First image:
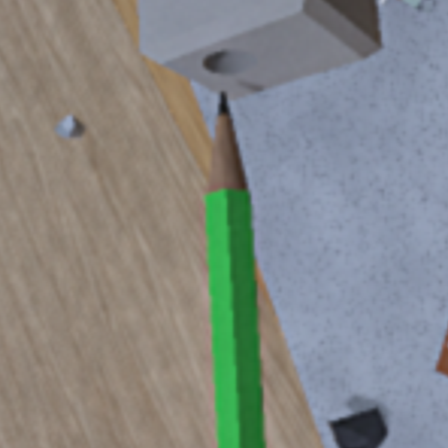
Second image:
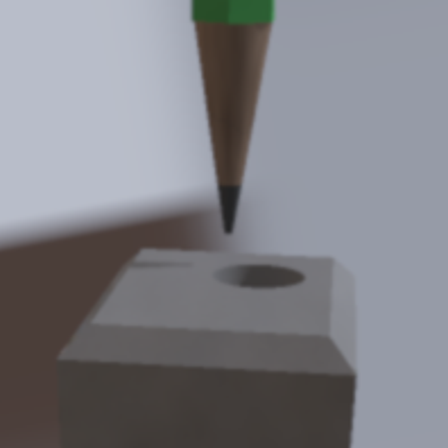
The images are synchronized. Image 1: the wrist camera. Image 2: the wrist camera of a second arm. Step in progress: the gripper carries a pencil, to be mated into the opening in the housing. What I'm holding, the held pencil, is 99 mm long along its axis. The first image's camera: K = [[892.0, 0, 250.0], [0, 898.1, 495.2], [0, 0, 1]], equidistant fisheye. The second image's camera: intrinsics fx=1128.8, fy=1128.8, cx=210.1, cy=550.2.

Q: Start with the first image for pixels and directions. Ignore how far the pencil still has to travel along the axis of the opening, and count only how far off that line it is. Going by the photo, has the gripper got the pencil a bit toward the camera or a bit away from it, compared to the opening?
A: A bit away from the camera, 5 mm.
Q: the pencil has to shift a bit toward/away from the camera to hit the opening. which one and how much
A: toward, 5 mm
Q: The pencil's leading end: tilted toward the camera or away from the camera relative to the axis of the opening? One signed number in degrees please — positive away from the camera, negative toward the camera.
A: 0
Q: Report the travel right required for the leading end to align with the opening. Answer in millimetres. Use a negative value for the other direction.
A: 1
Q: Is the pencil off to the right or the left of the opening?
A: It's off to the left.
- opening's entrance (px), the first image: (229, 62)
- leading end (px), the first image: (222, 92)
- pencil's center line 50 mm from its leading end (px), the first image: (239, 407)
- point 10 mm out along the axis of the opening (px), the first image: (232, 120)
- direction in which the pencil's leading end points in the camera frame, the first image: [-0.06, -1.00, -0.01]
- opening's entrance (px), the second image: (258, 275)
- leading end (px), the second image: (228, 233)
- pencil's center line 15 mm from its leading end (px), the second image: (232, 56)
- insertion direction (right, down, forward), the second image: [-0.02, 0.88, 0.47]
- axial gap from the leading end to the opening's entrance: 3 mm
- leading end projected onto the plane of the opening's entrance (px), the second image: (227, 264)
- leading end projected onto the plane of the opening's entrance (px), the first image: (222, 76)
